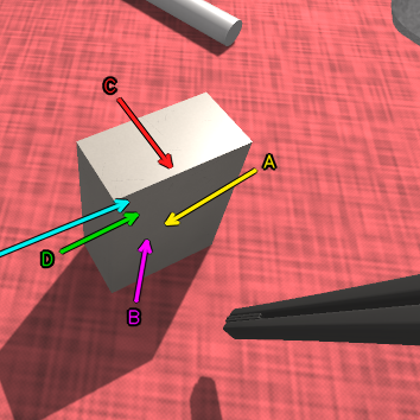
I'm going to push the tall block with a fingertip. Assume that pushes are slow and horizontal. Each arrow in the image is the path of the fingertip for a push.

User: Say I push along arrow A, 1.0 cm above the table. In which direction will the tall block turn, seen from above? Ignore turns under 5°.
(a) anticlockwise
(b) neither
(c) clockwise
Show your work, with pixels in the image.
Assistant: The push goes from [255, 170] to [167, 223].
In the image, it goes mostly left.
The center of mass is at [154, 201]. Projected to the push's height, it's at [149, 233].
The push's line passes through the center of mass.
Pushing left, through the center of mass, slides it with almost no turn.
Answer: b
